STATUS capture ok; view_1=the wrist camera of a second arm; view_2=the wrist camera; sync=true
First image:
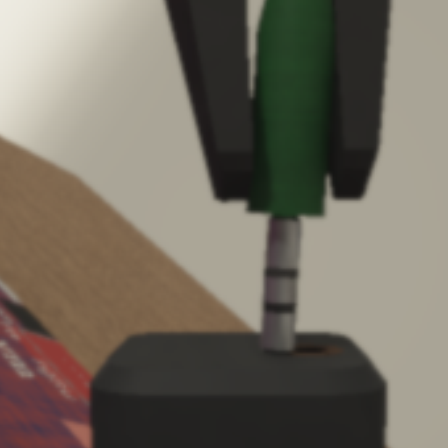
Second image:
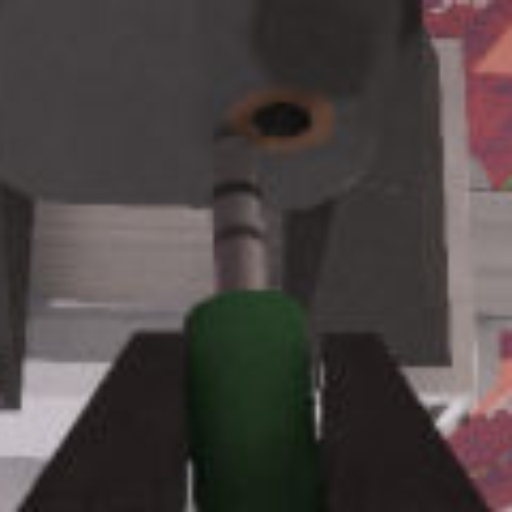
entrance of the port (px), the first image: (307, 350)
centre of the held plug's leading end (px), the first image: (276, 352)
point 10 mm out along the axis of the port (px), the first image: (308, 254)
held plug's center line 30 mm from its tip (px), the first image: (294, 54)
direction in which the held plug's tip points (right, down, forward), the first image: [-0.06, 1.00, 0.05]
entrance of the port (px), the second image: (282, 120)
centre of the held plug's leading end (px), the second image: (231, 144)
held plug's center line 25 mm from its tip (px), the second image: (257, 481)
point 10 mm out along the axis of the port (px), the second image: (285, 244)
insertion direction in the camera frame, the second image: [0.00, -0.73, 0.68]
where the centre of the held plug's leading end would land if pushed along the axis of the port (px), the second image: (231, 142)
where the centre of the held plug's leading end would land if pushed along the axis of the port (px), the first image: (276, 354)

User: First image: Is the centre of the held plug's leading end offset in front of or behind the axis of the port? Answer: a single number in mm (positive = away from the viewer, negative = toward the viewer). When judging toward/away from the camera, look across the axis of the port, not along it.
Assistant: -3.0

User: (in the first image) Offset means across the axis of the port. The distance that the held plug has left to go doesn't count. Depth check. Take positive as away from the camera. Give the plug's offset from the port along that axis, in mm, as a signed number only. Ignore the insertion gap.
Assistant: -3.0

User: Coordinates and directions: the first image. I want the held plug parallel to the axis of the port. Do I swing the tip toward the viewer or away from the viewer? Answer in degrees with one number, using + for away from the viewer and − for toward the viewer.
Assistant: 0

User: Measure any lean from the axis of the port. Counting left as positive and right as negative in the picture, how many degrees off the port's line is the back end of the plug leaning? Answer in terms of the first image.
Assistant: -3°
